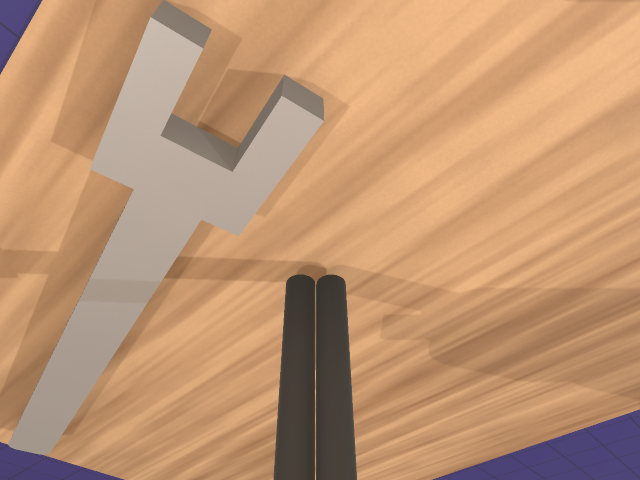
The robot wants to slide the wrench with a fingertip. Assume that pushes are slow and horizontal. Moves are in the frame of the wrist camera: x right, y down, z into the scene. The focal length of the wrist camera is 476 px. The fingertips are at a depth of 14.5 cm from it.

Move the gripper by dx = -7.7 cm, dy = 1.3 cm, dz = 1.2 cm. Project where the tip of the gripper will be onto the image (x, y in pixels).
(82, 320)

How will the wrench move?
It slides along with almost no turn.
